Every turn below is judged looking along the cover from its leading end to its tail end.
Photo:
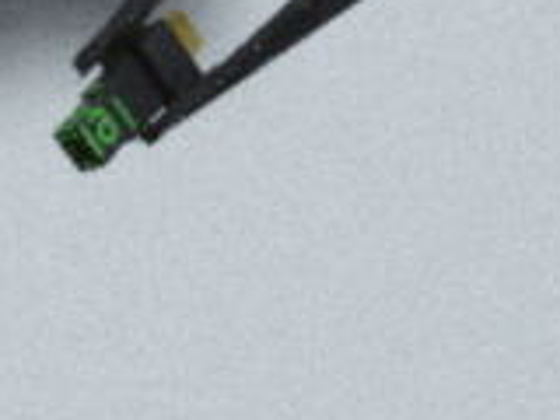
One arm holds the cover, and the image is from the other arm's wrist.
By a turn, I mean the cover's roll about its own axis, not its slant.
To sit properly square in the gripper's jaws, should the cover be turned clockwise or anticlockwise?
Anticlockwise

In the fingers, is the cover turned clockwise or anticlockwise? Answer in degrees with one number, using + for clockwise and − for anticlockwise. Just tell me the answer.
20
